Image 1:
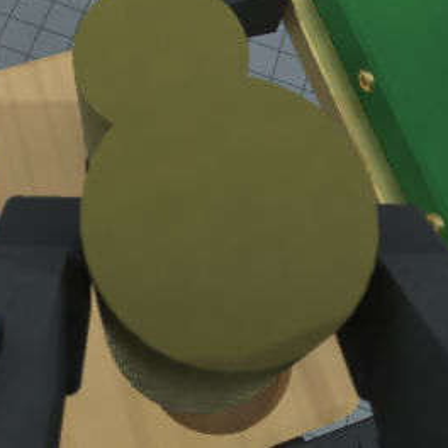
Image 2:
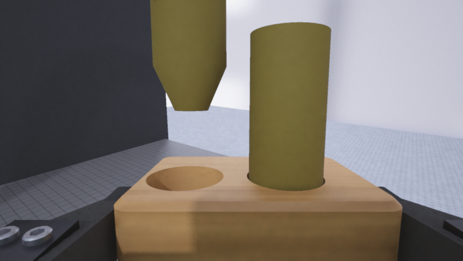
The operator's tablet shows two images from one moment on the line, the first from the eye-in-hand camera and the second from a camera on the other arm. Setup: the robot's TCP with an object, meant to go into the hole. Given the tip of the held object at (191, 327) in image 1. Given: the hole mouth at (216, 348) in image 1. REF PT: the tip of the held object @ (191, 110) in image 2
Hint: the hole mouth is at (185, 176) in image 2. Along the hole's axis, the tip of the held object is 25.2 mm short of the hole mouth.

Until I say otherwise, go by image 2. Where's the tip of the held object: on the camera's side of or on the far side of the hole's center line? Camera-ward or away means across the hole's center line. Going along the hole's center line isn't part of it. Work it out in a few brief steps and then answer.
Tip at (191, 110), hole at (185, 176)
Gap along the axis ≈ 25.2 mm
Pushed straight in, it lands at (192, 171)
Its miss has a component of 4.2 px away from the camera
Scale that way ≈ 0.78 px/mm
Offset = 4.2 / 0.78 = 5.4 mm
Answer: far side
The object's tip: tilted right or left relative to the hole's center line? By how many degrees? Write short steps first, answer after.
Tip at (191, 110)
30 mm back along its center line: (189, 31)
If it were straight, that would be at (189, 31)
The difference has a component of 0.0 px left
At about 2.67 px/mm, that's 0.0 / 2.67 = 0.0 mm
Its rear end leans asin(0.0 / 30) = 0° that way
Answer: 0°
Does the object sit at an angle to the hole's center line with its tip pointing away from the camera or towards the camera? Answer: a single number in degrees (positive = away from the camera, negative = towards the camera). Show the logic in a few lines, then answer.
Tip at (191, 110)
30 mm back along its center line: (189, 31)
If it were straight, that would be at (189, 31)
The difference has a component of 0.1 px away from the camera
At about 0.69 px/mm, that's 0.1 / 0.69 = 0.1 mm
Its rear end leans asin(0.1 / 30) = 0° that way
Answer: 0
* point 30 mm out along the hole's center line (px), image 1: (231, 322)
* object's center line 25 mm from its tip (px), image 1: (200, 298)
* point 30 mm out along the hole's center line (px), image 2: (183, 98)
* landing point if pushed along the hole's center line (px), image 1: (184, 348)
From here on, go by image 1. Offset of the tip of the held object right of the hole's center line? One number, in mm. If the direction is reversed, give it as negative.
-6.1
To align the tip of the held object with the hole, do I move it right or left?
right
